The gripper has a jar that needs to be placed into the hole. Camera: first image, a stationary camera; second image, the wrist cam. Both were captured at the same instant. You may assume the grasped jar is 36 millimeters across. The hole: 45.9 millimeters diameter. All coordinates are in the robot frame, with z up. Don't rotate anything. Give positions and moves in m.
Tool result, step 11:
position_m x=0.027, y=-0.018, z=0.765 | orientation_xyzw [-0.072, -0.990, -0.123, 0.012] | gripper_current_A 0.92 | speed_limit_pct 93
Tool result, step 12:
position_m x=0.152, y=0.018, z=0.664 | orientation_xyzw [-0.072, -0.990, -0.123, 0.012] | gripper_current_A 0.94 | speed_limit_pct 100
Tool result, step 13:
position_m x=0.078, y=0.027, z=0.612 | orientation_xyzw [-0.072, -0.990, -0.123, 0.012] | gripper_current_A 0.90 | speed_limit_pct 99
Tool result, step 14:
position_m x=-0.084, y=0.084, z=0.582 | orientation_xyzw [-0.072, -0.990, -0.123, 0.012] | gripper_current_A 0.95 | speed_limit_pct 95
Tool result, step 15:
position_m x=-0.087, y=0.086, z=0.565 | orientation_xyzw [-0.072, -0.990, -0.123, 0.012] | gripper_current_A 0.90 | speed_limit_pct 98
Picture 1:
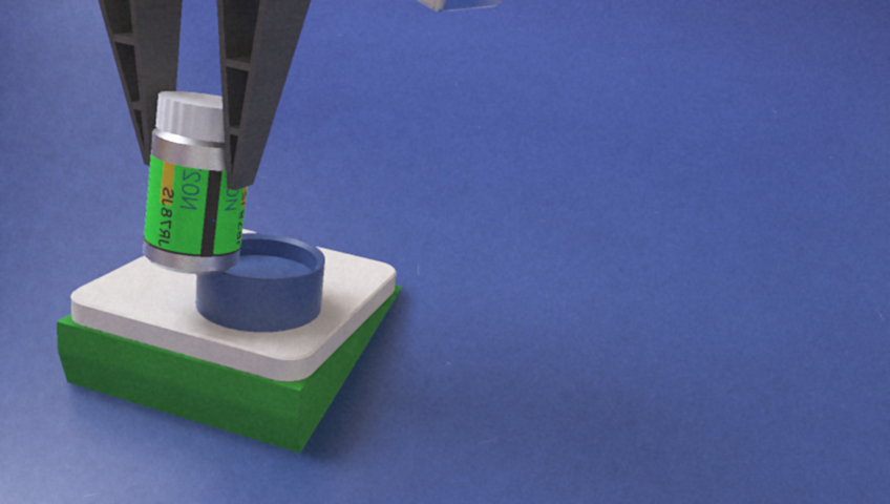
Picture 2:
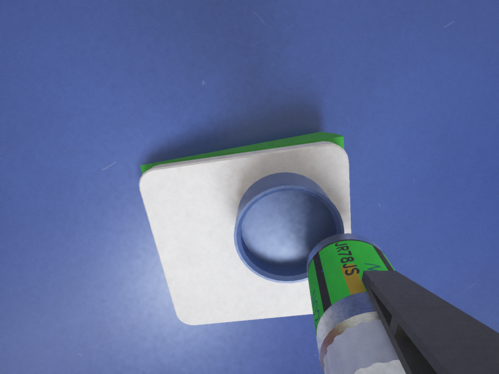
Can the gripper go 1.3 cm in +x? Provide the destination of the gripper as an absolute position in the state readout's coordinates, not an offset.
x=-0.074, y=0.086, z=0.565
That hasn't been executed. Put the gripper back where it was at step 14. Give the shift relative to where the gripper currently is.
x=0.003, y=-0.002, z=0.017
